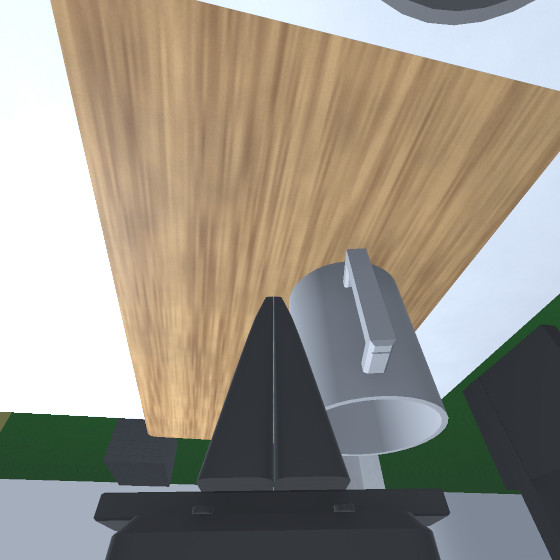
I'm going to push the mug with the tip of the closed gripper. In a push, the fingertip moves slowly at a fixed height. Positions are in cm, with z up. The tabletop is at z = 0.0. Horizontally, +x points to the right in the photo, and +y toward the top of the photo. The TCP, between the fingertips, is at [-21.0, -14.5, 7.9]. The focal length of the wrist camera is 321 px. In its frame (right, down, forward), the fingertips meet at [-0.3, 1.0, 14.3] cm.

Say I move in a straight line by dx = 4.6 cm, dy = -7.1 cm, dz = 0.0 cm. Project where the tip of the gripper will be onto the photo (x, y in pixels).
[351, 380]

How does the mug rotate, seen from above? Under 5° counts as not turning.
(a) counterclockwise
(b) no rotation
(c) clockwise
b

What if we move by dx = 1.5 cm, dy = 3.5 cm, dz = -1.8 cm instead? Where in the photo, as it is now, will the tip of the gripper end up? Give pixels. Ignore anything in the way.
[308, 211]

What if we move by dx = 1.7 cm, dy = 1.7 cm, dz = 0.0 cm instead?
[315, 272]
